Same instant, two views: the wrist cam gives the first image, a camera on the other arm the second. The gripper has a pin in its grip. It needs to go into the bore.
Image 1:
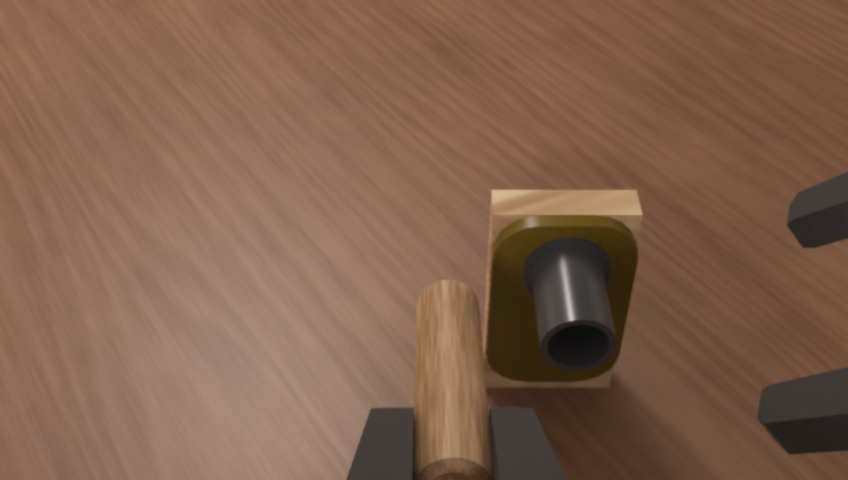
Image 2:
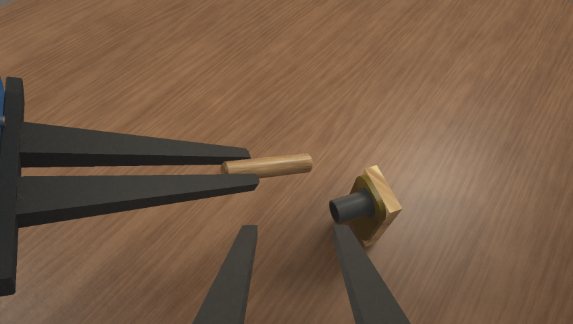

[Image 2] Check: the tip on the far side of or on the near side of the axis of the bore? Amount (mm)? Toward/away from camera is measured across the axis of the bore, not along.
Near side, 7.7 mm
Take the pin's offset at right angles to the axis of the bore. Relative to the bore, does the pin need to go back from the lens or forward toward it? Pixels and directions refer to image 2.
Back from the lens, 7.7 mm.
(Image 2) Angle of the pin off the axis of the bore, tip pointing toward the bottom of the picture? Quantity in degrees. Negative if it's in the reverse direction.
7.0
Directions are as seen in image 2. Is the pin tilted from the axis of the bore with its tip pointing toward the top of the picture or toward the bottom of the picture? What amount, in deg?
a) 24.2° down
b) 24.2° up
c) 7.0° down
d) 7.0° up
c
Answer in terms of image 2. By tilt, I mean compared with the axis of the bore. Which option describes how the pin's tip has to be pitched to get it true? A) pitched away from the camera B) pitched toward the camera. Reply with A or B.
B
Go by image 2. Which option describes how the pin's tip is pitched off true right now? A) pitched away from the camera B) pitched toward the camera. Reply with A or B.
A
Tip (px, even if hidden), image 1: [447, 303]
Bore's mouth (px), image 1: [578, 345]
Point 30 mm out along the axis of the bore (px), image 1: [595, 460]
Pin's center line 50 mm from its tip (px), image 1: [453, 467]
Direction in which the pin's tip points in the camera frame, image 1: [0.01, -0.44, 0.90]
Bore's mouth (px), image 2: [334, 212]
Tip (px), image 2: [309, 162]
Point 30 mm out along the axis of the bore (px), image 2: [291, 226]
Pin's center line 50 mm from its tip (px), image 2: [234, 171]
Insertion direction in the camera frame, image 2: [0.94, -0.27, 0.22]
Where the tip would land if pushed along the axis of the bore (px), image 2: [321, 159]
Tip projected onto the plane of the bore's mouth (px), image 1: [447, 273]
